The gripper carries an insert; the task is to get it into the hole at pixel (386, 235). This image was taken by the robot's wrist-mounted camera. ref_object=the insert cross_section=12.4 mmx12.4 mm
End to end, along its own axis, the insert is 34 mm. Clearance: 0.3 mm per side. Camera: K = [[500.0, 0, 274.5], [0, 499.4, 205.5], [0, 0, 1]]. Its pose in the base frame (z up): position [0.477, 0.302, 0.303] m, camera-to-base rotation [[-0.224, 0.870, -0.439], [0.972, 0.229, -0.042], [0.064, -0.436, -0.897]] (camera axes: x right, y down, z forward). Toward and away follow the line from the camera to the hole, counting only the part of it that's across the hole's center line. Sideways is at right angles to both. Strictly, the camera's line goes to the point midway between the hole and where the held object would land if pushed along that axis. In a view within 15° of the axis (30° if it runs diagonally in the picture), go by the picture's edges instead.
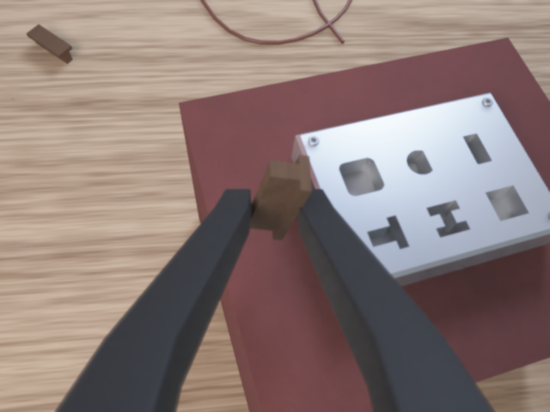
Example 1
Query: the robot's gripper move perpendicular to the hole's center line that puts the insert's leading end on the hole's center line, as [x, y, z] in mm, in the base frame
[-7.8, 43.2, 0.0]

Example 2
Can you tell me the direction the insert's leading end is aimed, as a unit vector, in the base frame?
[0.10, -0.16, -0.98]

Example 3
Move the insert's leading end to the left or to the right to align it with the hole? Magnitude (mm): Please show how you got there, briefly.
Leading end at (264, 222), hole at (386, 235)
Gap along the axis ≈ 3.1 mm
Pushed straight in, it lands at (264, 226)
Its miss has a component of 116.7 px to the left
Scale that way ≈ 2.82 px/mm
Offset = 116.7 / 2.82 = 41.4 mm
Answer: right, 41.4 mm

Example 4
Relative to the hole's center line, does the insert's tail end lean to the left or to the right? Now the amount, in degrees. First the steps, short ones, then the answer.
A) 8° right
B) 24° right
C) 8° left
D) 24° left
Leading end at (264, 222)
30 mm back along its center line: (286, 178)
If it were straight, that would be at (269, 181)
The difference has a component of 14.3 px to the right
At about 3.33 px/mm, that's 14.3 / 3.33 = 4.3 mm
Its tail end leans asin(4.3 / 30) = 8° that way, so its leading end points to the left
Answer: A

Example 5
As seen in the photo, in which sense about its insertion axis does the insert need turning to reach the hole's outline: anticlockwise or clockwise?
anticlockwise

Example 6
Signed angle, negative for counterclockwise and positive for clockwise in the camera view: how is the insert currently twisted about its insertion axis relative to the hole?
17°

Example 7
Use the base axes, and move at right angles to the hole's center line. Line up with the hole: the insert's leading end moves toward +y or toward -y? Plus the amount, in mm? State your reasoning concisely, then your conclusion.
Move to the right ≈ 41.4 mm, along [0.16, 0.99, 0.00]
Move away from the viewer ≈ 14.6 mm, along [-0.99, 0.16, 0.00]
y: 41.4 × 0.99 + 14.6 × 0.16 = 43.3 mm
Answer: +y, 43.3 mm

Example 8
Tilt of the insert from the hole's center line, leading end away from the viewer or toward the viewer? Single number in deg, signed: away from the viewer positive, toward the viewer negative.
-7

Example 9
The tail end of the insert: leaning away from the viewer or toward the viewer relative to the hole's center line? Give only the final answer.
away
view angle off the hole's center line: 28°
